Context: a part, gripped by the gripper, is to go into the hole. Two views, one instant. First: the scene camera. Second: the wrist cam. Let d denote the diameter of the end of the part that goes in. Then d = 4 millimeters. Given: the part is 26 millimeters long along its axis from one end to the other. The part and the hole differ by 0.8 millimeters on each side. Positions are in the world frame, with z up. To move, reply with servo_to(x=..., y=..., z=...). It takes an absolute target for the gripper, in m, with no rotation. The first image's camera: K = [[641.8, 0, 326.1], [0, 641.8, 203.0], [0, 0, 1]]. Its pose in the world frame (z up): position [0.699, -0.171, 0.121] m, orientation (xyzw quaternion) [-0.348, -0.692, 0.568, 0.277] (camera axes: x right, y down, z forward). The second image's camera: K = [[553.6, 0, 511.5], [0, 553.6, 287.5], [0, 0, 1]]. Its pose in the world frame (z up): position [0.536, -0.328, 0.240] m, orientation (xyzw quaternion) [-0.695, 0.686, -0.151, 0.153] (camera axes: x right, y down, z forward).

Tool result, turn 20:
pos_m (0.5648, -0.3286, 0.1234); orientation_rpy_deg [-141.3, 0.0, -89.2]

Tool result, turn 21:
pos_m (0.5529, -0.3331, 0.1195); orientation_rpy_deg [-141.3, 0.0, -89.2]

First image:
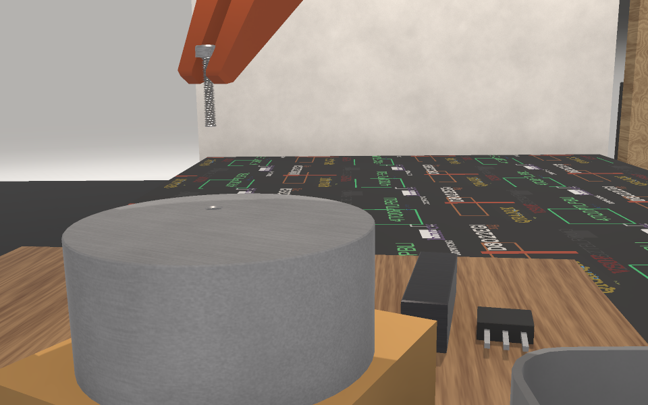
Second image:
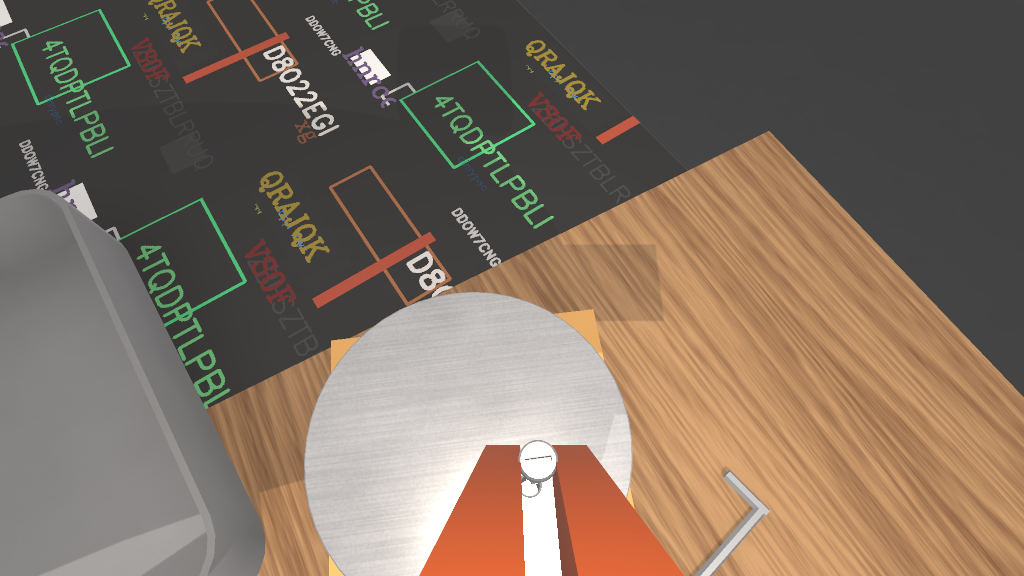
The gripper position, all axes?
(0.5529, -0.3331, 0.1195)
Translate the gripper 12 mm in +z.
servo_to(x=0.5529, y=-0.3331, z=0.1315)
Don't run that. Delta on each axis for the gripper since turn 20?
(-0.0119, -0.0045, -0.0039)
